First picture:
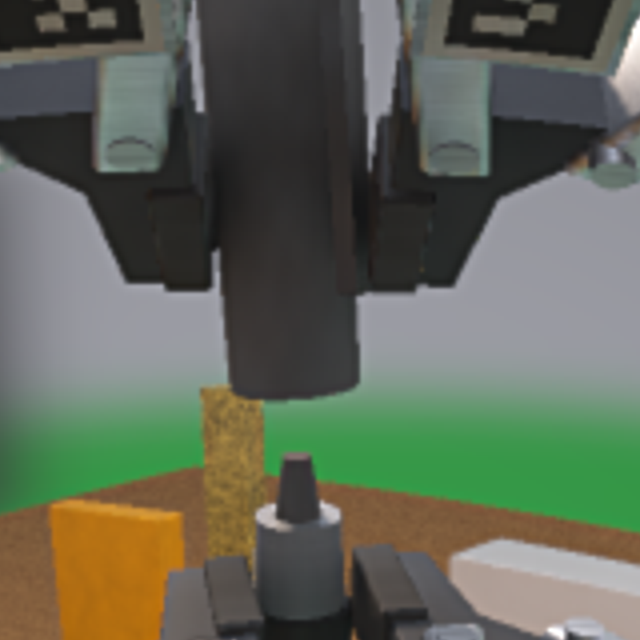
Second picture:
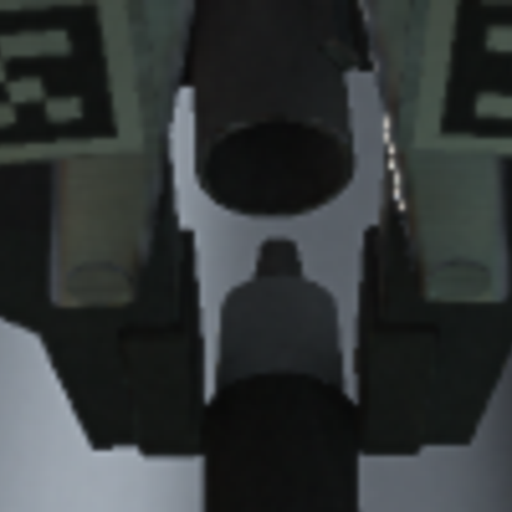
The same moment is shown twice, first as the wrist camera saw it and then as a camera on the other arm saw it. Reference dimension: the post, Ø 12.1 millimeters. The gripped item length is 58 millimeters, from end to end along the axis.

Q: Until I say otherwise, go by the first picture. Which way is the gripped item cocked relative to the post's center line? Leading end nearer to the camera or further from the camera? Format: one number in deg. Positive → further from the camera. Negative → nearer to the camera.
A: -2
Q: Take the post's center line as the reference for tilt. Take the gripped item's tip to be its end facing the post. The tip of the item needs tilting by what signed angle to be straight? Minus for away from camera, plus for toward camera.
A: -2°
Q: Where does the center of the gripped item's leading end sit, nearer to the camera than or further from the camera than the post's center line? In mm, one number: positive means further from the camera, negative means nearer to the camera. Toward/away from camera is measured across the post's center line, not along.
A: -1.9
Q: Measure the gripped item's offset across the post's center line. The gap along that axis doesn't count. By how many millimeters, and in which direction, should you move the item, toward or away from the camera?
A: 1.9 mm away from the camera
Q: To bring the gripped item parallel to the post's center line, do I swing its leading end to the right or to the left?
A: Left
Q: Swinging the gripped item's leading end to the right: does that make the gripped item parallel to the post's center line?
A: No
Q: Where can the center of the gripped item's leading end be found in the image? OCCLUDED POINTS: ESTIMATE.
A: x=295, y=386
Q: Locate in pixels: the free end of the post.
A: x=296, y=455
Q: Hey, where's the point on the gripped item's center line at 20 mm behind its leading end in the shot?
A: x=283, y=224
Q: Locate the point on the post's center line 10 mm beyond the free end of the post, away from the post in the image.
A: x=295, y=379
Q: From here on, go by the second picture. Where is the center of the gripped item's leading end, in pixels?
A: x=275, y=168
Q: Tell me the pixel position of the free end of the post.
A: x=278, y=248
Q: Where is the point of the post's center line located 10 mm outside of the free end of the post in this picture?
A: x=278, y=178
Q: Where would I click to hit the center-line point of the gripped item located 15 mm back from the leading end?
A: x=269, y=77
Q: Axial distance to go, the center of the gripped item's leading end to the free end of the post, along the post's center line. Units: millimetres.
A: 9.5 mm
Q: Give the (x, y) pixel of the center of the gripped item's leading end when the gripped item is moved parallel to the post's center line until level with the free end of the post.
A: x=275, y=236
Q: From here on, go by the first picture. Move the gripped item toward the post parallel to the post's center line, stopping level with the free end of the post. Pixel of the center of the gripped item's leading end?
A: x=297, y=460
